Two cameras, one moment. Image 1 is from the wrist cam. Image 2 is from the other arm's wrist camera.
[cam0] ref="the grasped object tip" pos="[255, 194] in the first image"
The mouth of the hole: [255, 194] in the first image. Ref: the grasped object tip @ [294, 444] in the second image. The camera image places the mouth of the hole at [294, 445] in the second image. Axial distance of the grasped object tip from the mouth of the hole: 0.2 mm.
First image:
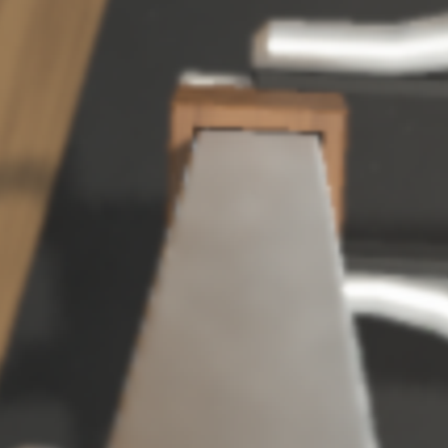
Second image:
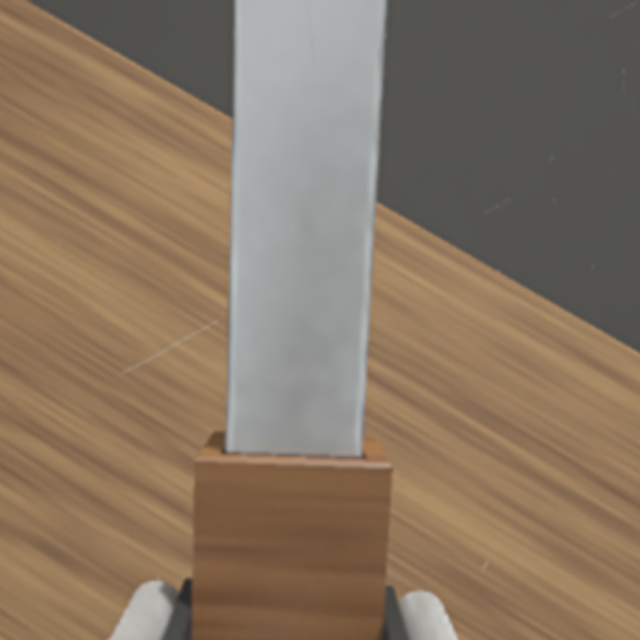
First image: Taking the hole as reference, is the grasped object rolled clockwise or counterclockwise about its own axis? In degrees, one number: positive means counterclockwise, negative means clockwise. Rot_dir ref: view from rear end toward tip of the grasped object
0
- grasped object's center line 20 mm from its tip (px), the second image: [300, 265]

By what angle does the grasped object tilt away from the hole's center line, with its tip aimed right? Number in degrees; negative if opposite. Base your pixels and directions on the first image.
0
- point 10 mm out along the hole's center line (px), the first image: [254, 209]
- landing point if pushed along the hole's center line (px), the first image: [255, 194]
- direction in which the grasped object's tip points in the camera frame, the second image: [-0.04, 0.97, 0.23]
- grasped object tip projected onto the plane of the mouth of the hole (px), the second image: [294, 445]
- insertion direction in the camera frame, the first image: [0.03, -0.25, 0.97]
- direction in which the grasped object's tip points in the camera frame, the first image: [0.03, -0.25, 0.97]
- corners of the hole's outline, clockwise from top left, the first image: [192, 125], [324, 131], [317, 261], [187, 255]
